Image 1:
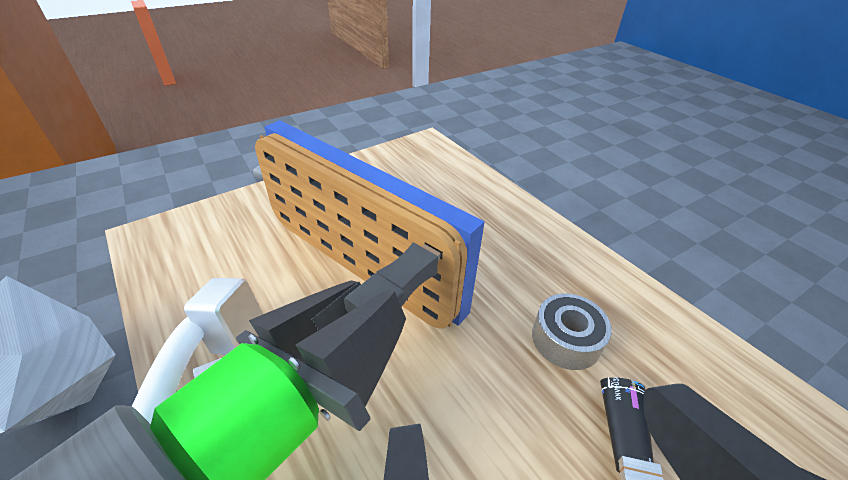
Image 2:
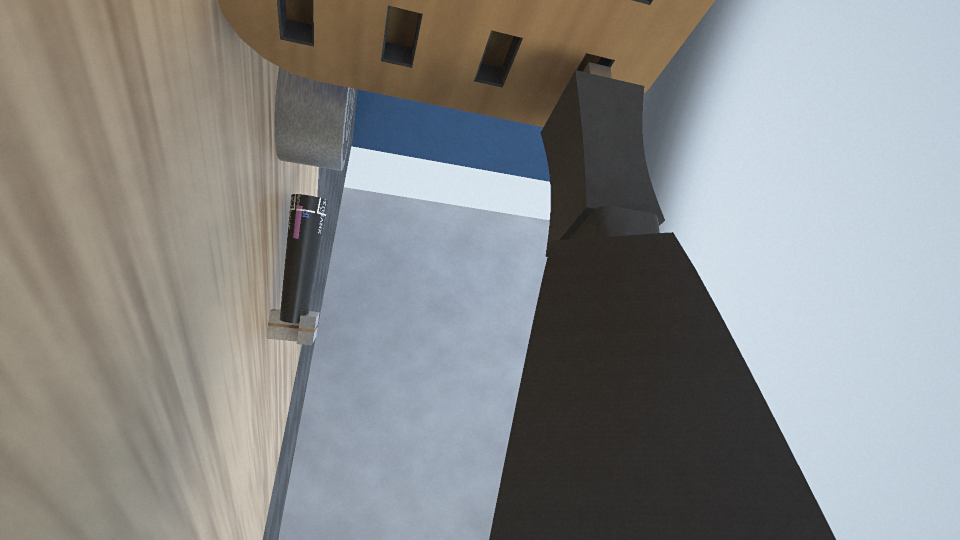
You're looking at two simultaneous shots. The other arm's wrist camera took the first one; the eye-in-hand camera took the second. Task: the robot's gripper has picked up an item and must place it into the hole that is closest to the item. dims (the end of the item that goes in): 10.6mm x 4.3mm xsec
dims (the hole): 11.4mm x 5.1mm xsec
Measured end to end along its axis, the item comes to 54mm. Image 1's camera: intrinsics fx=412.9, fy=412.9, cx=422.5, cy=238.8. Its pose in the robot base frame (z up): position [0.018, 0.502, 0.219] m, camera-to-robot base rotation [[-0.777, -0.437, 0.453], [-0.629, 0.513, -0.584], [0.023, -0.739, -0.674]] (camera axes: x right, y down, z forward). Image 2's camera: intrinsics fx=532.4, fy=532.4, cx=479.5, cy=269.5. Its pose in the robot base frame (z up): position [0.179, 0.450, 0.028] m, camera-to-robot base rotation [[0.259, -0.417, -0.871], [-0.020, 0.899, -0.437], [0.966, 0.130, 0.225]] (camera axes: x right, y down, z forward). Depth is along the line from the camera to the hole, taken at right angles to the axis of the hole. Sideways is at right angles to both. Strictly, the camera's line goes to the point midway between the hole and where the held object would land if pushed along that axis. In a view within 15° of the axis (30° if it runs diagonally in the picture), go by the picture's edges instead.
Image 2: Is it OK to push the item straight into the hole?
Yes. It's lined up and straight, so slide it straight in.
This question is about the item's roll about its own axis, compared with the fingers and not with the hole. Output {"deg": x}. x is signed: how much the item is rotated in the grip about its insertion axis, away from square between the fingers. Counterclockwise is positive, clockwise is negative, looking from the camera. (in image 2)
{"deg": -25}
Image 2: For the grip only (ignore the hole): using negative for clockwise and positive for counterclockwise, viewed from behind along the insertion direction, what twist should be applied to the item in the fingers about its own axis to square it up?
25°
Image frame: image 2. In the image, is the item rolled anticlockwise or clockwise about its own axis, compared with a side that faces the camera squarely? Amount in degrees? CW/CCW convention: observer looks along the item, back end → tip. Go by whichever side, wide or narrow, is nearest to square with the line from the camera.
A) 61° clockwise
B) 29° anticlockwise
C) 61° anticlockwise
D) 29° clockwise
D
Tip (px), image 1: x=432, y=251
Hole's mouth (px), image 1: x=433, y=250
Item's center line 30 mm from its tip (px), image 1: x=394, y=283
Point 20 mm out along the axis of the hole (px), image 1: x=409, y=271
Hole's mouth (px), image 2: x=586, y=80
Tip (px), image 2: x=586, y=84
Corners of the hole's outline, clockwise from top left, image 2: x=586, y=55, x=612, y=61, x=585, y=104, x=562, y=99
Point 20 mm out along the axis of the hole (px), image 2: x=593, y=166
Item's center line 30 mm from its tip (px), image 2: x=599, y=219
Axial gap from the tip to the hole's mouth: 0.7 mm
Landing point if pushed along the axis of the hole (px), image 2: x=586, y=81
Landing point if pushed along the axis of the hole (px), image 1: x=433, y=250
